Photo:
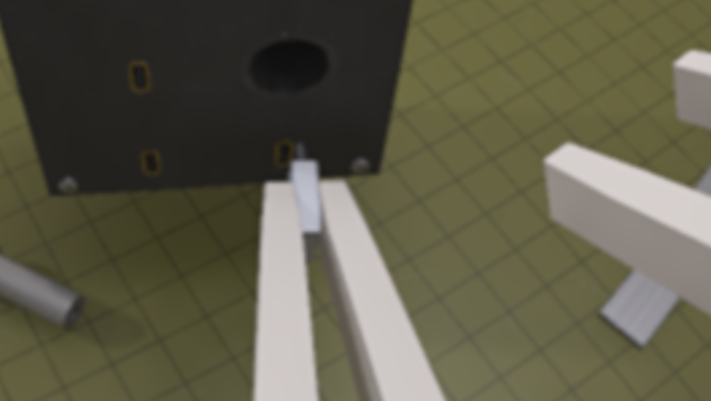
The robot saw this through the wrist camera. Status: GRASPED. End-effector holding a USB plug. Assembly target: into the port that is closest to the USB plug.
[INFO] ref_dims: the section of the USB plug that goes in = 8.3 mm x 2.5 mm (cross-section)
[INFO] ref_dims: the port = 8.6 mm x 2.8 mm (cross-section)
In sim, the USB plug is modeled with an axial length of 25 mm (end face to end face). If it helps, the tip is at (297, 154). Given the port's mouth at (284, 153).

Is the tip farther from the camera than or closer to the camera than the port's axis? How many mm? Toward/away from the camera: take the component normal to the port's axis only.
Closer, 5 mm
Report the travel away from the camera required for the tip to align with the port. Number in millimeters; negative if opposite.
5
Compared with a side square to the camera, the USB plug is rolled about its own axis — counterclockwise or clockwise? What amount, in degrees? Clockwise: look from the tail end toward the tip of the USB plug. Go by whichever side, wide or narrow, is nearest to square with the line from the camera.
Can't tell exactly from this view: somewhere between 36° clockwise and 5° clockwise. I'd look again from closer, or from another side.
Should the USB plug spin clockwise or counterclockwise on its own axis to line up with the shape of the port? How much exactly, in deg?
Hard to tell from this view: probably between 6° clockwise and 26° counterclockwise. A closer look or another angle would help.
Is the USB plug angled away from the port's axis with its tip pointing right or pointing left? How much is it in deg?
Right, 2°
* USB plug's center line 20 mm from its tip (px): (305, 228)
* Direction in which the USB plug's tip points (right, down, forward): [0.00, -0.74, 0.68]
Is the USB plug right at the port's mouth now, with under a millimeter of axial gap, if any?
No
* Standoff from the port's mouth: 4 mm
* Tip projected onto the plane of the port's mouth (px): (295, 140)
